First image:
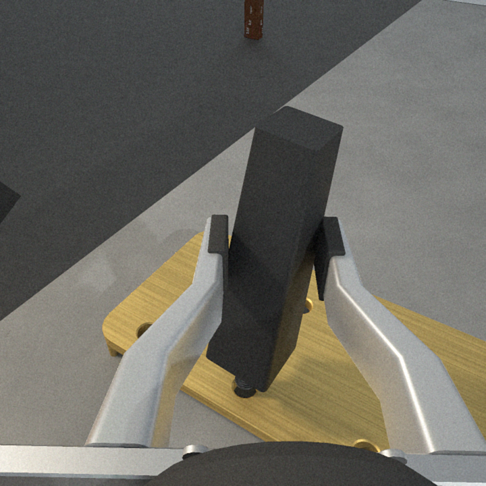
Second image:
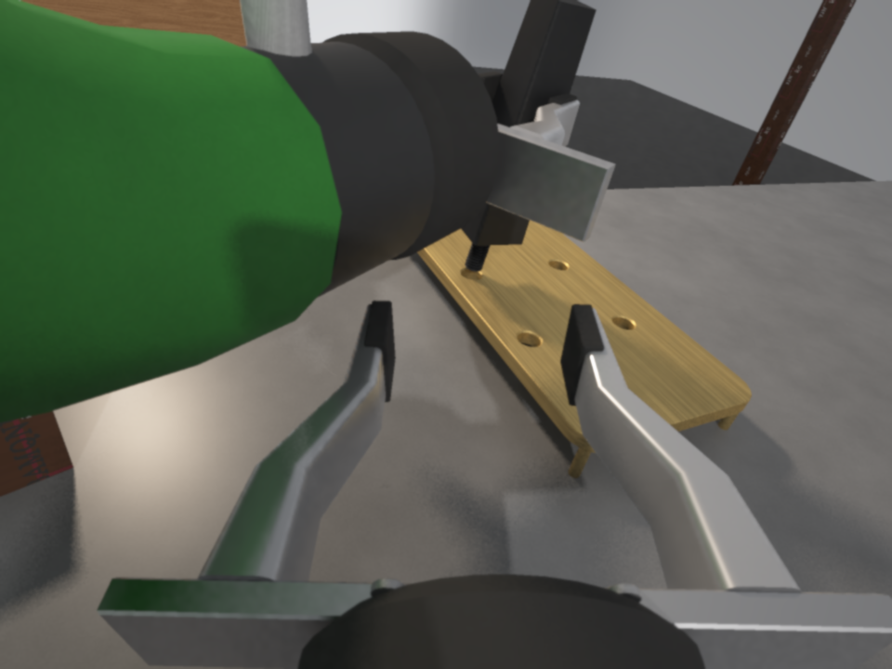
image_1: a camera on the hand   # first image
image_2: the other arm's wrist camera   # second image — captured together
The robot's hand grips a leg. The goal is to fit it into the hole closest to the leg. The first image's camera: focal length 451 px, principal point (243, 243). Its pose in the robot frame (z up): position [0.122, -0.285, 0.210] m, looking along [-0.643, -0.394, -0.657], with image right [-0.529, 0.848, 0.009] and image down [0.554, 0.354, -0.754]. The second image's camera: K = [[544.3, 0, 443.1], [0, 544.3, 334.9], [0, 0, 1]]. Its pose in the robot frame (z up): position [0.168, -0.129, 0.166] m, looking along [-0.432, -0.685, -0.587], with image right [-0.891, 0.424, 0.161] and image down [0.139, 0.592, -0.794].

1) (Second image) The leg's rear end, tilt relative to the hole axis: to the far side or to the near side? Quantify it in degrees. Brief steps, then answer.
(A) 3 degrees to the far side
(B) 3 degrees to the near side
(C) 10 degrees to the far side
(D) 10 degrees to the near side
If it were straight, the leg would be seen about 62° from end-on
It's seen about 59° from end-on
Its rear end leans 62 - 59 = 3° to the near side, so its tip points to the far side
So: B

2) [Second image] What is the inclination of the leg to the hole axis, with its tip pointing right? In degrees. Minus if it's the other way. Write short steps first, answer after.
Tip at (473, 266)
50 mm back along its center line: (502, 180)
If it were straight, that would be at (493, 176)
The difference has a component of 10.2 px right
At about 2.1 px/mm, that's 10.2 / 2.1 = 4.9 mm
Its rear end leans asin(4.9 / 50) = 6° that way, so its tip points left
So: -6

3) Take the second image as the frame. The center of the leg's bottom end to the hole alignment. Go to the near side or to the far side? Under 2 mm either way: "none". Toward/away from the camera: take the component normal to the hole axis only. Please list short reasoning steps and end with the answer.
The second image: tip at (473, 266), hole at (471, 273)
The first image: tip at (245, 380), hole at (245, 386)
Let g be the gap along the axis, d the offset away from the second image's camera, and s the offset to the right in the second image
s ≈ 0.1 mm
In the second image it looks 3.7 mm out along the axis: 0.87 g + 0.48 d = 3.7
In the first image it looks 2.4 mm out along the axis: 0.52 g + 0.77 d + 0.37 s = 2.4
Solving: g = 4.1 mm, d = 0.3 mm
So: none
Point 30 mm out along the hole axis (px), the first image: (246, 347)
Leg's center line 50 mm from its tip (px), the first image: (260, 309)
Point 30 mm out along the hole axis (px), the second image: (482, 222)
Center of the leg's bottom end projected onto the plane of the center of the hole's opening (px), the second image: (471, 273)
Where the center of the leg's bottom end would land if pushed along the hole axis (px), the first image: (245, 385)
